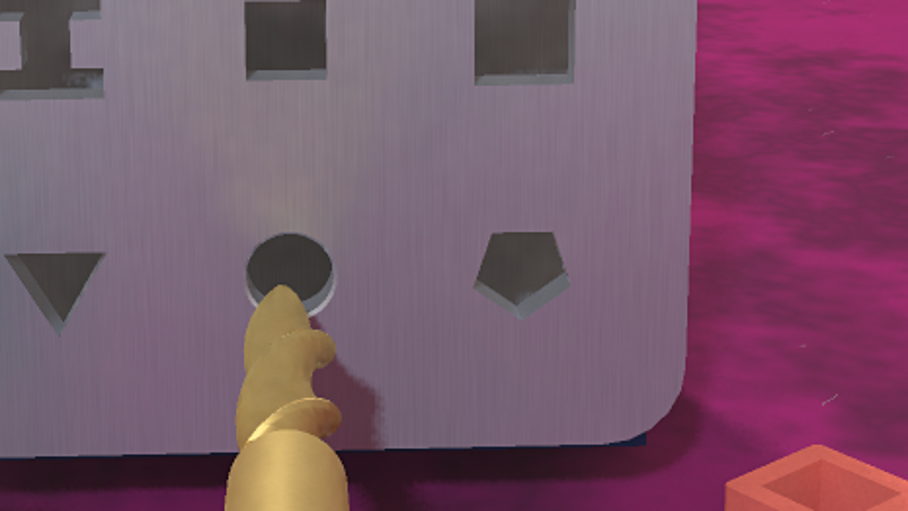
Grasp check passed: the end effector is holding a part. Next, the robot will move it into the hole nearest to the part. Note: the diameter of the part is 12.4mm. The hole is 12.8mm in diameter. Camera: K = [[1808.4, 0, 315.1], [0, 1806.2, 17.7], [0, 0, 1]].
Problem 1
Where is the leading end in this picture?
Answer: [290, 326]
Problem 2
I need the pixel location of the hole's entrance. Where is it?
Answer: [289, 276]
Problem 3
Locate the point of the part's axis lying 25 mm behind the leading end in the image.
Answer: [289, 375]
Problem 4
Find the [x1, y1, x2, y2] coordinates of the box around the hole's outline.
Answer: [246, 235, 333, 317]
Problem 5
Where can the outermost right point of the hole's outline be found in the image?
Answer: [333, 275]
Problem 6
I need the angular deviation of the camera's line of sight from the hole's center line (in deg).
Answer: 20
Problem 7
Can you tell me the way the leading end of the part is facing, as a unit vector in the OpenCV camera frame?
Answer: [-0.01, -0.07, 1.00]
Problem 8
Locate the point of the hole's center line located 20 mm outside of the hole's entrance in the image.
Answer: [291, 328]
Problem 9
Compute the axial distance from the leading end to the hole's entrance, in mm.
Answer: 11.0
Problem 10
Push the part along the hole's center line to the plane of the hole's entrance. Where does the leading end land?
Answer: [289, 298]
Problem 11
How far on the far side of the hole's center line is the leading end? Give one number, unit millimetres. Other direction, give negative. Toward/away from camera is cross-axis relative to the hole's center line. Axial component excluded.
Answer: +3.3
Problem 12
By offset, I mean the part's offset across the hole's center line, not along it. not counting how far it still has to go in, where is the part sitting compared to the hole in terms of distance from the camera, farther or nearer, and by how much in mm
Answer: farther, 3.3 mm
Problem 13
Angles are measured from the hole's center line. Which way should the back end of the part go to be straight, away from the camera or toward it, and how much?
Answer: Away from the camera, 8 degrees.
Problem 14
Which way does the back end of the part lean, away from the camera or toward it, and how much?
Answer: Toward the camera, 8 degrees.
